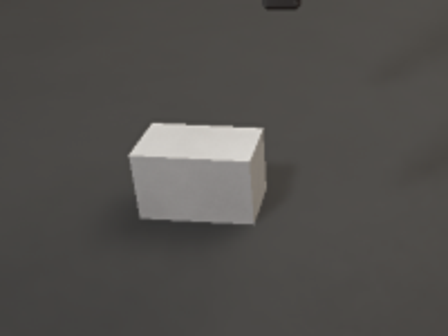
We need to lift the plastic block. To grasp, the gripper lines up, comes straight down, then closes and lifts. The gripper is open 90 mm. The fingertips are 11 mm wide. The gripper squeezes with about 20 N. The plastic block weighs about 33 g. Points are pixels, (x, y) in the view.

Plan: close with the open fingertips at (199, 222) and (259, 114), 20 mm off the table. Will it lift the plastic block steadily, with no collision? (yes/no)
yes
